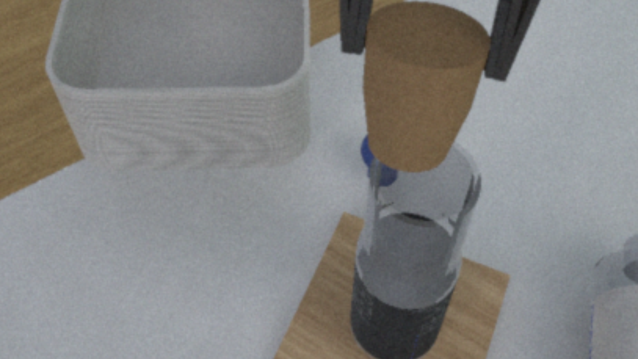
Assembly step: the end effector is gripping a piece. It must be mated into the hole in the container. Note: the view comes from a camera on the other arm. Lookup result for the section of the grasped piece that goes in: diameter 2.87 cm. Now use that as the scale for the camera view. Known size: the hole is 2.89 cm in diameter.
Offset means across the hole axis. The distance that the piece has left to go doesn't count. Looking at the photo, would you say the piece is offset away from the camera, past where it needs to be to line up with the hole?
No

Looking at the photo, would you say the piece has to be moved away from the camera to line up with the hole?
Yes

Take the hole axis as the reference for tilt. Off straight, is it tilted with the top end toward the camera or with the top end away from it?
Top away

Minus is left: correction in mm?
6.5 mm
